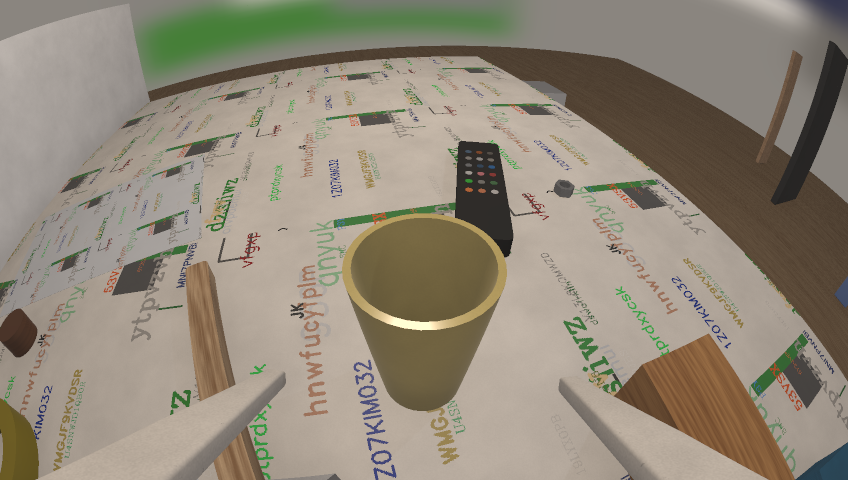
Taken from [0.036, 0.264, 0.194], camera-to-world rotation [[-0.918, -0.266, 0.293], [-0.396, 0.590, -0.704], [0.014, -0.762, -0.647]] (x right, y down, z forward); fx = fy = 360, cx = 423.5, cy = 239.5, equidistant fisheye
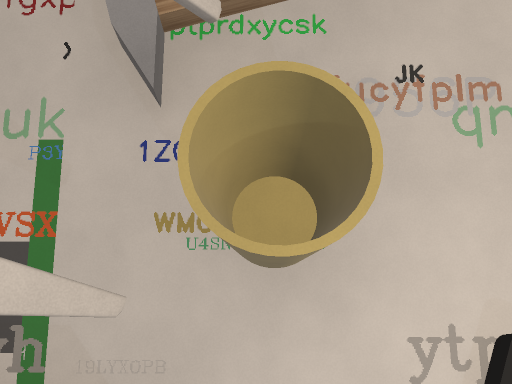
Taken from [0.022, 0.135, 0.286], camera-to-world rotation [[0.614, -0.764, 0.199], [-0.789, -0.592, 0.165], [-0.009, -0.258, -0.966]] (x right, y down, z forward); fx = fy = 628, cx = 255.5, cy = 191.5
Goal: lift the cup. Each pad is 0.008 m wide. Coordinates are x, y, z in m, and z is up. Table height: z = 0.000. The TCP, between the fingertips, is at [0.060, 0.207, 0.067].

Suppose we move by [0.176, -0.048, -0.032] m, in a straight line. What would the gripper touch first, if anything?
The cup

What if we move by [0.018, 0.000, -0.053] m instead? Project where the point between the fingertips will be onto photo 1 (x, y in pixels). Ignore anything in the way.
[389, 419]

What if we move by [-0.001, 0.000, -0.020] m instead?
[423, 408]

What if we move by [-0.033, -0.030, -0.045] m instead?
[502, 398]

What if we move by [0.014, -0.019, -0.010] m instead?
[410, 352]

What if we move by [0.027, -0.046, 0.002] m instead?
[407, 283]

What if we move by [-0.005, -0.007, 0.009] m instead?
[441, 366]

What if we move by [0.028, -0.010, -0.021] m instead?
[373, 368]

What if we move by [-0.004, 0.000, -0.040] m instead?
[429, 426]
